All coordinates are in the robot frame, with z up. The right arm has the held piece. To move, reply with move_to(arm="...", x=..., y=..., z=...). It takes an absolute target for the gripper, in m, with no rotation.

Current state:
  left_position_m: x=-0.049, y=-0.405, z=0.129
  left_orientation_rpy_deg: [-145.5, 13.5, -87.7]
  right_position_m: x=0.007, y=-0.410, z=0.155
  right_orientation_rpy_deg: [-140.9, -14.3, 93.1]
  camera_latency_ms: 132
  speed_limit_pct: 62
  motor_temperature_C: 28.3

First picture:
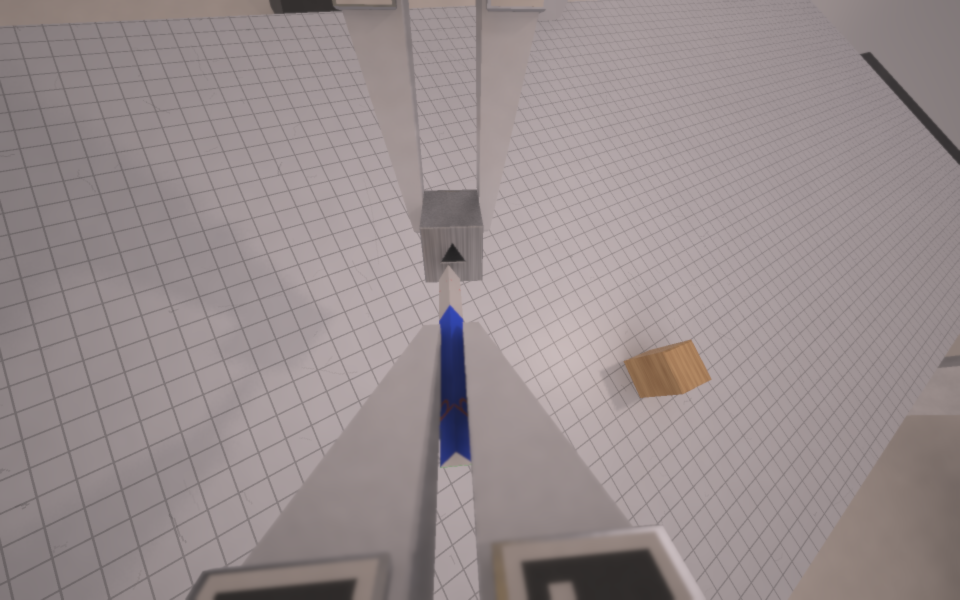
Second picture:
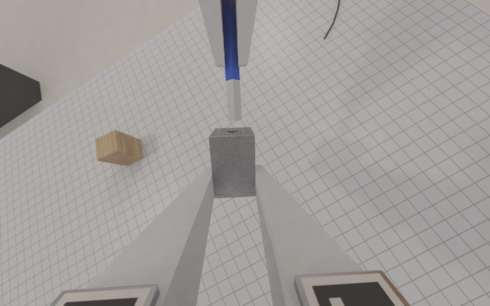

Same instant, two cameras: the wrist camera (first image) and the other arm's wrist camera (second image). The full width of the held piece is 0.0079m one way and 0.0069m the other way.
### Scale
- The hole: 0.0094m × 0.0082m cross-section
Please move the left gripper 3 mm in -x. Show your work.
Now at x=-0.049, y=-0.405, z=0.129
Move by x=-0.003, y=0.000, z=0.000
x: -0.049 - 0.003 = -0.052
y: -0.405 + 0.000 = -0.405
z: 0.129 + 0.000 = 0.129
=> move_to(arm="left", x=-0.052, y=-0.405, z=0.129)
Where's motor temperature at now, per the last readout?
28.3 C
